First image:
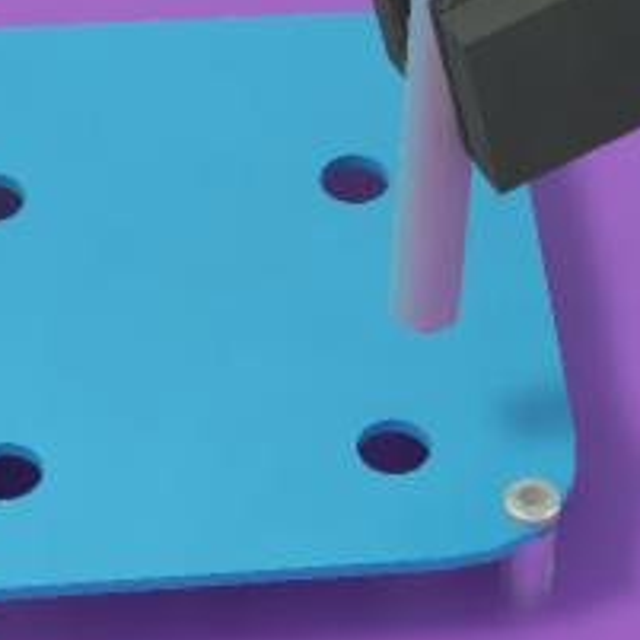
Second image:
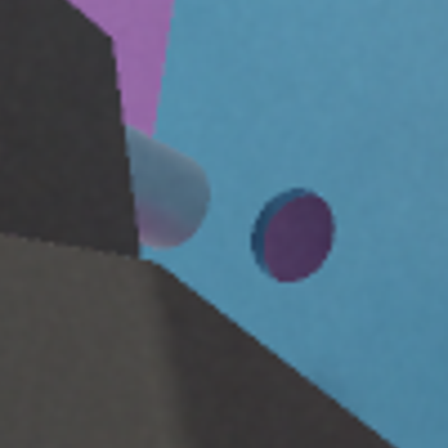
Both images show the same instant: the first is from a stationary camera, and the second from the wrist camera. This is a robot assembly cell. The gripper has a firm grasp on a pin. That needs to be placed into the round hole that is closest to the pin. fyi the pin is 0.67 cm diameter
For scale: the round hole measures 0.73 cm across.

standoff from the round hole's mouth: 18 mm
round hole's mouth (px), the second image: (292, 235)
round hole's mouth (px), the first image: (394, 446)
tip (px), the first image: (424, 309)
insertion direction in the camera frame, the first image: [-0.09, 0.67, 0.74]
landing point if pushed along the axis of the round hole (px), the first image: (418, 435)
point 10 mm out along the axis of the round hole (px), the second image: (219, 197)
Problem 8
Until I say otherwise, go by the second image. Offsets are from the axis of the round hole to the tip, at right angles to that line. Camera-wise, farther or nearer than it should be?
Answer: Nearer
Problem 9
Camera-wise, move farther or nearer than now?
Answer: Farther
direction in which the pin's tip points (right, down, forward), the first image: [-0.11, 0.71, 0.70]
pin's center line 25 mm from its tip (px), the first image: (440, 106)
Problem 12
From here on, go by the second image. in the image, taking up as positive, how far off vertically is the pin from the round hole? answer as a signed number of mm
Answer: -2 mm
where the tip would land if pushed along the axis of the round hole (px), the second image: (303, 268)
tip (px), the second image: (167, 200)
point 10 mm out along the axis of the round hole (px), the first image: (396, 377)
